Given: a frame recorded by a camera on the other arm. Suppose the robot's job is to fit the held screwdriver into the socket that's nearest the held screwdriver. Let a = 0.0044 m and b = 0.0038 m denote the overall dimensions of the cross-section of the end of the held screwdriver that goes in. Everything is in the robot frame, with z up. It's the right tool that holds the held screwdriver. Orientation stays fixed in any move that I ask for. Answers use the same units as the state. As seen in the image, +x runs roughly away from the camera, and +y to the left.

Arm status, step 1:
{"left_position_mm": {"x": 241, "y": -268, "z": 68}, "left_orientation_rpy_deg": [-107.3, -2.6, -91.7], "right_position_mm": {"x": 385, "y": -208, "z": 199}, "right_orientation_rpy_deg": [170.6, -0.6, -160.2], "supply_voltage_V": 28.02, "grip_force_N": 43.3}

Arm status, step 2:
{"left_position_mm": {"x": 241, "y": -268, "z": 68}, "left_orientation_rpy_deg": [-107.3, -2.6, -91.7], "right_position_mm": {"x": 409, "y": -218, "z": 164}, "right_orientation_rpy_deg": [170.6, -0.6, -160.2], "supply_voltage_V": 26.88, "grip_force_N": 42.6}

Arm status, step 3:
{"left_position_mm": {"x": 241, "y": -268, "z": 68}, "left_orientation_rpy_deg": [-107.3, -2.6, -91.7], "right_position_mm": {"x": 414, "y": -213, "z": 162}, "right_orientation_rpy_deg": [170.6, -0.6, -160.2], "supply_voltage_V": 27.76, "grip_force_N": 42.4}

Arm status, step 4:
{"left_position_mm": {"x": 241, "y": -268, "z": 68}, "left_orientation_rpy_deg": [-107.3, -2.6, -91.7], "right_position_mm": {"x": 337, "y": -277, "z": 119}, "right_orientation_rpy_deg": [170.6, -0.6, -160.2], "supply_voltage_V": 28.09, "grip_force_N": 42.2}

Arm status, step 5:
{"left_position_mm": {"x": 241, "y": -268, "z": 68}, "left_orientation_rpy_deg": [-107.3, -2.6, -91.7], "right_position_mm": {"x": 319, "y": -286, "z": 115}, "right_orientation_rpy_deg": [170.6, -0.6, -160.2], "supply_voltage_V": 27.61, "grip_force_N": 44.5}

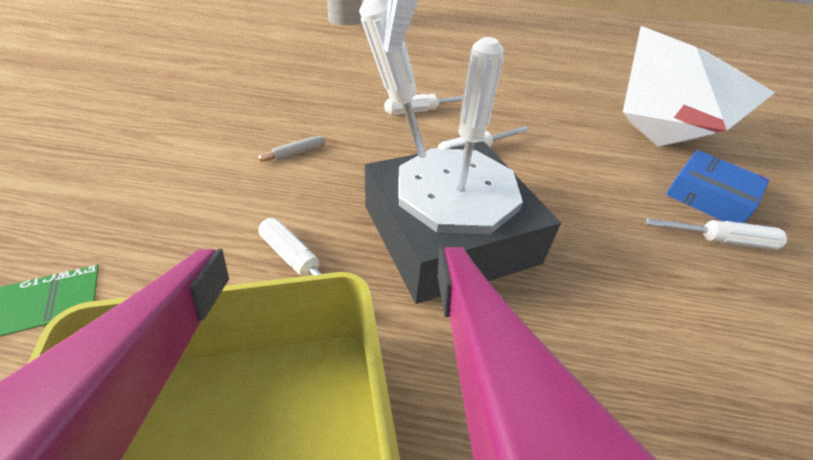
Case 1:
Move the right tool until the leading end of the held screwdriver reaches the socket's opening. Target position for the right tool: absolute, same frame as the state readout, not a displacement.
{"x": 319, "y": -285, "z": 101}
